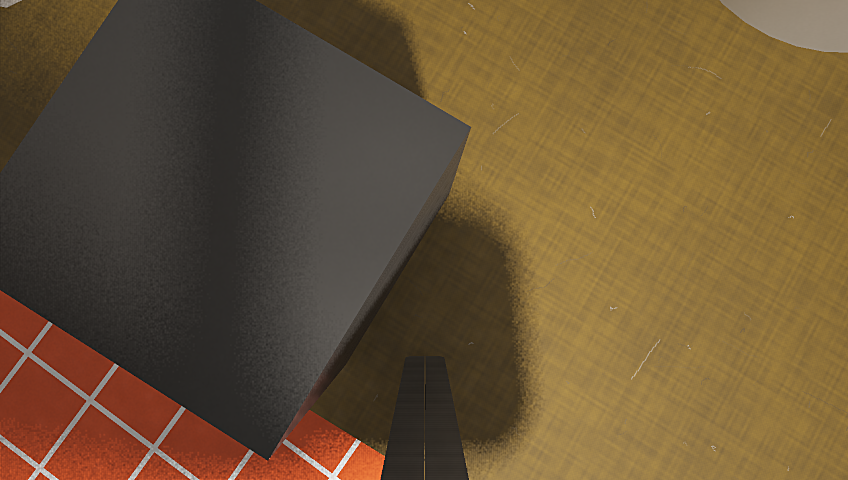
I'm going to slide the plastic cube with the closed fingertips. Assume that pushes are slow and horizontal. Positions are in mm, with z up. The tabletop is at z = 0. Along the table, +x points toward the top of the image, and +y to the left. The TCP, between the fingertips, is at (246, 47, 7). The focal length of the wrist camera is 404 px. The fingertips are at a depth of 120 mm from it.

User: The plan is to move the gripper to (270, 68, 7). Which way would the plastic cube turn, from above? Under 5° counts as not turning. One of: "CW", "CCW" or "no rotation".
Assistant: no rotation

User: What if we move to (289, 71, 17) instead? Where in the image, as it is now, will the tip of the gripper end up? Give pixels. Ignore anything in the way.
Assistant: (339, 213)

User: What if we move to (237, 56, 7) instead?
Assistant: (396, 391)
